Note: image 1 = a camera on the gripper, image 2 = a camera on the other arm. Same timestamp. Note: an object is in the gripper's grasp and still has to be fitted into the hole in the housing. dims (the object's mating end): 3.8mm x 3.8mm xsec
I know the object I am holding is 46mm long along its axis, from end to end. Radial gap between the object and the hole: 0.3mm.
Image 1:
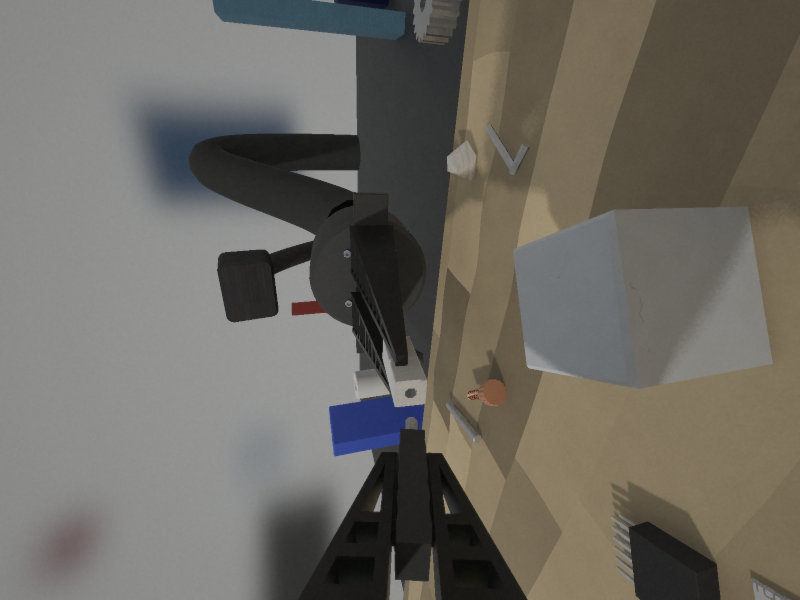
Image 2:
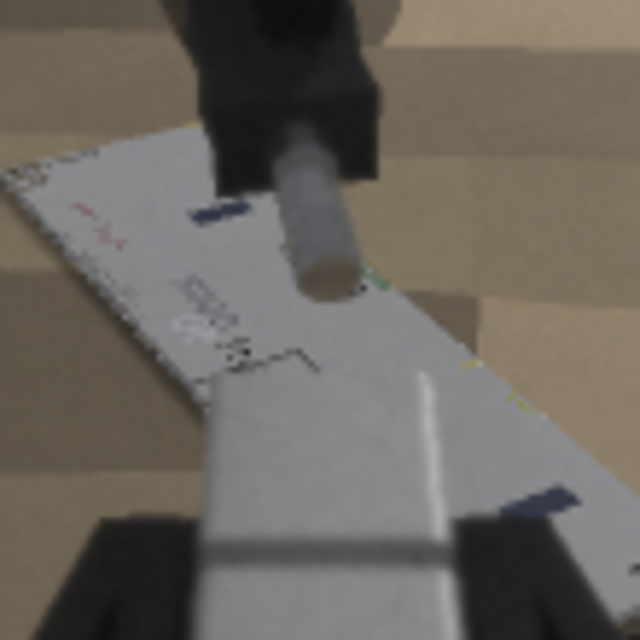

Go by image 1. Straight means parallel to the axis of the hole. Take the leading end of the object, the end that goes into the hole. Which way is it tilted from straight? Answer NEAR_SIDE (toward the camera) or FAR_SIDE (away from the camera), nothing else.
FAR_SIDE
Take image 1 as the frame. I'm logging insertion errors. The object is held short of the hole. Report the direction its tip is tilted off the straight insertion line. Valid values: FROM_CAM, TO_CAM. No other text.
FROM_CAM
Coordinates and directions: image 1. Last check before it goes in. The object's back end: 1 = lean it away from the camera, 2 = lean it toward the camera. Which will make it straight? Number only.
1
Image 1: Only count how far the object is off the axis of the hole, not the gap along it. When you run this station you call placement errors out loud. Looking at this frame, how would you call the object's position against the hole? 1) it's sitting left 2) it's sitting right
1
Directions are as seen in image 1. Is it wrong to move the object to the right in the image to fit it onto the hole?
No
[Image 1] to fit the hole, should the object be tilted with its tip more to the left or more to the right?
left
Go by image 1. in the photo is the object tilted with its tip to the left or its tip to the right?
right
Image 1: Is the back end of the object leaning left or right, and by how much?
Left, 9°
